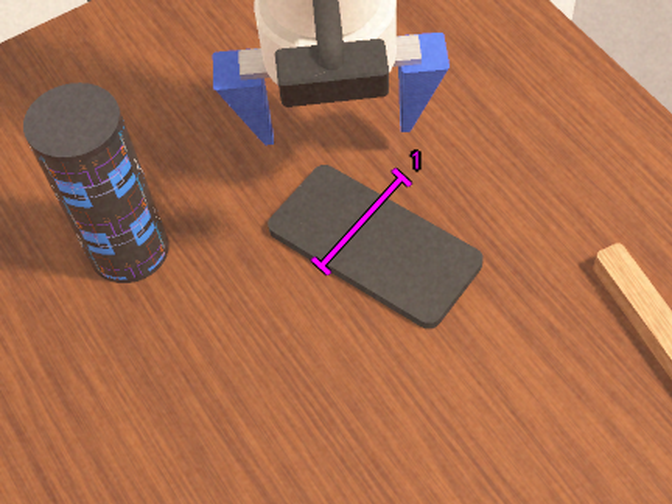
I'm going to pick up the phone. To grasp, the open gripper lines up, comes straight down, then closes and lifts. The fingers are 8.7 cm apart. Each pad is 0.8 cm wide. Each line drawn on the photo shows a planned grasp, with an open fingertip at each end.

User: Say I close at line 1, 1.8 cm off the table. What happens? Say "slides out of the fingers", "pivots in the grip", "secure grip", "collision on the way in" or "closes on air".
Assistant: closes on air
